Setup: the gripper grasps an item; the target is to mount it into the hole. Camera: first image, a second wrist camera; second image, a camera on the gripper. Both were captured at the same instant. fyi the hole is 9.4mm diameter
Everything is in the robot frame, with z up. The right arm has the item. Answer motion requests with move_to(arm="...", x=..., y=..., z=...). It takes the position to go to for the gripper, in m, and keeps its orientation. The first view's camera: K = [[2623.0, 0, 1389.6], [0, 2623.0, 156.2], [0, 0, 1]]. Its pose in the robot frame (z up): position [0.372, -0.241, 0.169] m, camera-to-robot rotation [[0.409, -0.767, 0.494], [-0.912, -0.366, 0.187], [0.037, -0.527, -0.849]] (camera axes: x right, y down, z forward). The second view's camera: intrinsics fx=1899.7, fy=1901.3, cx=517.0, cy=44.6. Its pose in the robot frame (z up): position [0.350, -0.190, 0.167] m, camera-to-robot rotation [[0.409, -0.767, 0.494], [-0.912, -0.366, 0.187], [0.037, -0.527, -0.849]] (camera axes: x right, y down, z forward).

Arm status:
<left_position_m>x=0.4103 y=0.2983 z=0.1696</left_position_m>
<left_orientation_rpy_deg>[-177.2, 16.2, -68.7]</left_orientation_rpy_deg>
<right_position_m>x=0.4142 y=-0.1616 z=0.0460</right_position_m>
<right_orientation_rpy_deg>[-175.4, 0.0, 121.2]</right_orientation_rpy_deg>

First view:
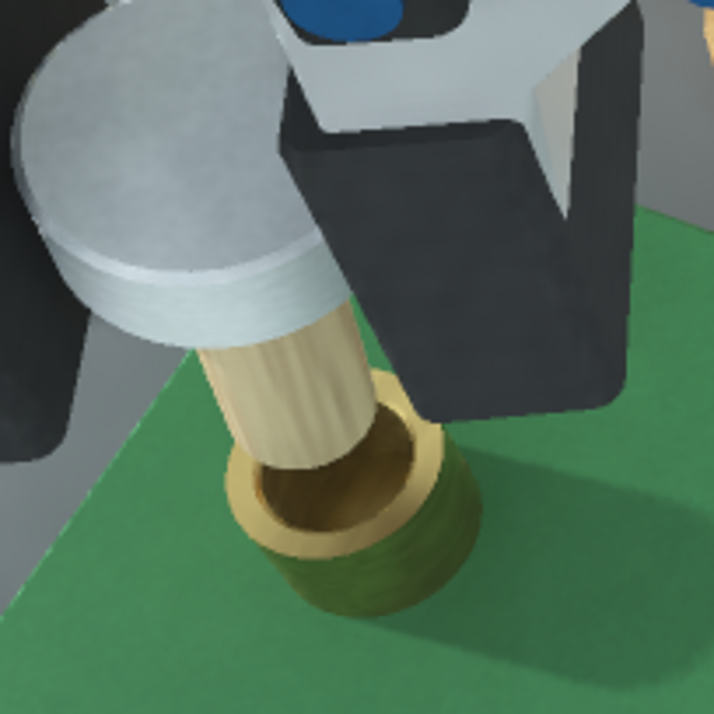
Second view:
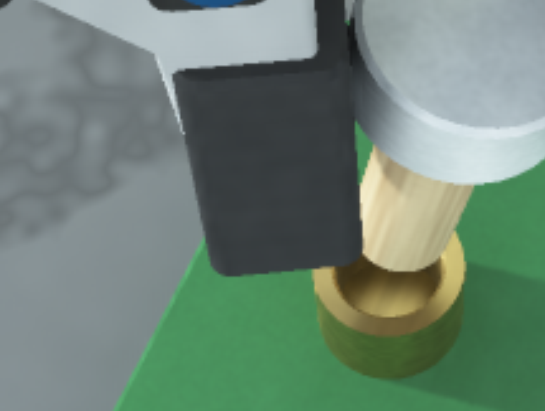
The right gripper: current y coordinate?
-0.1616

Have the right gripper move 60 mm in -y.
move_to(arm="right", x=0.4142, y=-0.2216, z=0.0460)
